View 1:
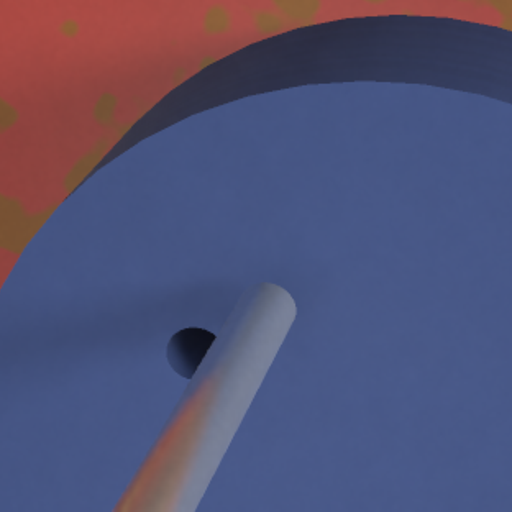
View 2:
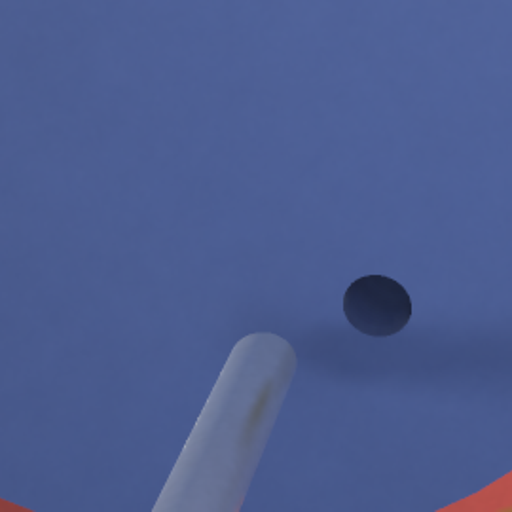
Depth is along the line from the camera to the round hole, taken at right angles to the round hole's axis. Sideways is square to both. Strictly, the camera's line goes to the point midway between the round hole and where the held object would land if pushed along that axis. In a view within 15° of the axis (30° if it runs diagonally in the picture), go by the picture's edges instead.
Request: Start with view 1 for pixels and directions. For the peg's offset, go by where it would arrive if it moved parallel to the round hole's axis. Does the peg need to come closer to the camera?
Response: No.
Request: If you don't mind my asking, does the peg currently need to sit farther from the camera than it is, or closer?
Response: farther
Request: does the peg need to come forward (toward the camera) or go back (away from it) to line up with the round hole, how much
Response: back, 8.4 mm
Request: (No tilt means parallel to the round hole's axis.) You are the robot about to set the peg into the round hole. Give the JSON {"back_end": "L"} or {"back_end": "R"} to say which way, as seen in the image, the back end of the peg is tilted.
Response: {"back_end": "L"}
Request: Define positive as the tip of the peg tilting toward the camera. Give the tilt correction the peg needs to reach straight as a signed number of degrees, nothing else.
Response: -7
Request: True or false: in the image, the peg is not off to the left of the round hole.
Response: True
